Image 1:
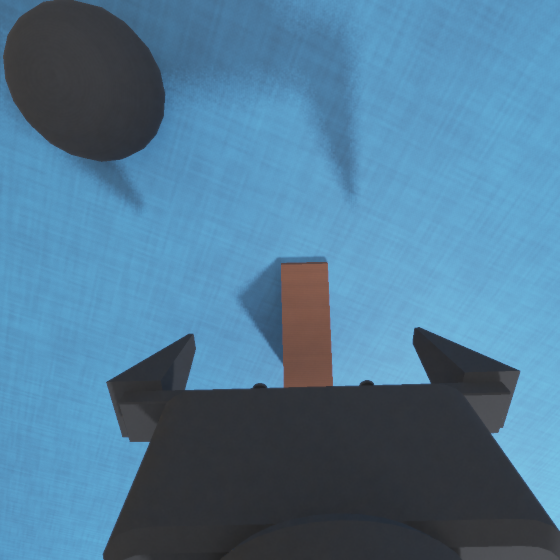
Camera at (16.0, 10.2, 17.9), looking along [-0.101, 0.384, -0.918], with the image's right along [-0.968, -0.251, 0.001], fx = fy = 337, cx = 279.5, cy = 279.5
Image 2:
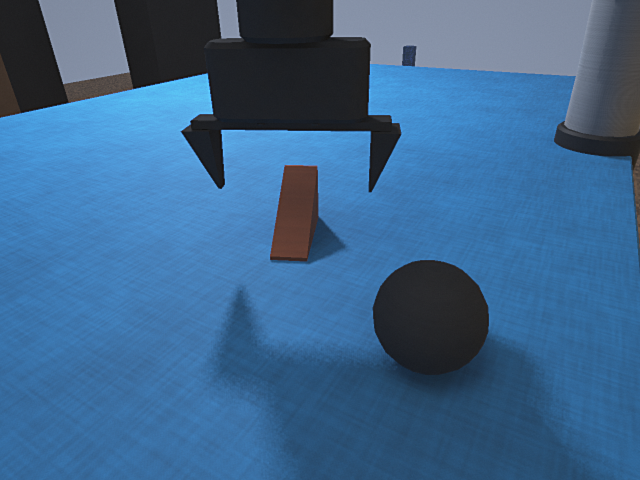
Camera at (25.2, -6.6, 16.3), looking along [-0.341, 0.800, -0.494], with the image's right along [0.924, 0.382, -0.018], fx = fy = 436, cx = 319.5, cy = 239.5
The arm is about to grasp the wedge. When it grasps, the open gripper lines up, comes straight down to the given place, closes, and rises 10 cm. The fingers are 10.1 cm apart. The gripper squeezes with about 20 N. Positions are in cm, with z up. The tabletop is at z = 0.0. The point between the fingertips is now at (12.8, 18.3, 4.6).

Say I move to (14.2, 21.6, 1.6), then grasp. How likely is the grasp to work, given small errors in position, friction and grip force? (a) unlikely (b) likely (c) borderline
b

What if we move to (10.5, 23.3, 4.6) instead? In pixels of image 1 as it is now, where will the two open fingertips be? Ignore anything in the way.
(222, 427) and (415, 422)

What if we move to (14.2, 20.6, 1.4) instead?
(177, 335) and (353, 330)
